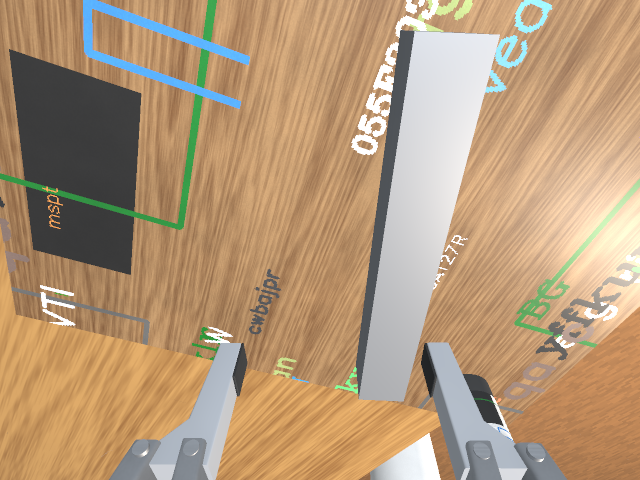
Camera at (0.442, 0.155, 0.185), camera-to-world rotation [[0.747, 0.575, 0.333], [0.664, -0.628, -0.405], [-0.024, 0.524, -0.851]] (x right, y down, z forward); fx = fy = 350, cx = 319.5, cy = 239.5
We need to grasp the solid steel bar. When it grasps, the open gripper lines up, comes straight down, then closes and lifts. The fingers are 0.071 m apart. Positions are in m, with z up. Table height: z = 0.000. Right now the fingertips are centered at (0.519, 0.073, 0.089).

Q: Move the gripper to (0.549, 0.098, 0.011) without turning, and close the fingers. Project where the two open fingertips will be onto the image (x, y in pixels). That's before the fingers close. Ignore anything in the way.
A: (338, 251) and (458, 250)

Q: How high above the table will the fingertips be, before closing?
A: 0.011 m

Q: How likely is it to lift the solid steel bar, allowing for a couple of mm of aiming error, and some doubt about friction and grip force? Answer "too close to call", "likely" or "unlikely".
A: too close to call

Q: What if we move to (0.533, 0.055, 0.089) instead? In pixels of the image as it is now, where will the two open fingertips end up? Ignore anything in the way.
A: (248, 389) and (410, 389)

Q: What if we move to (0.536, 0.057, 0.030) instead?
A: (274, 300) and (396, 299)

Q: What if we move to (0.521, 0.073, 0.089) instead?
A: (251, 356) and (426, 356)

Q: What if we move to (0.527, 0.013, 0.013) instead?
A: (227, 312) and (333, 312)

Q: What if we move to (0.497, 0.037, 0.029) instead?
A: (199, 283) and (323, 282)

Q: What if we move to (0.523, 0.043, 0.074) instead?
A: (221, 364) and (370, 364)

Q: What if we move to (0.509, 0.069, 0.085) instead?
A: (222, 338) and (396, 338)
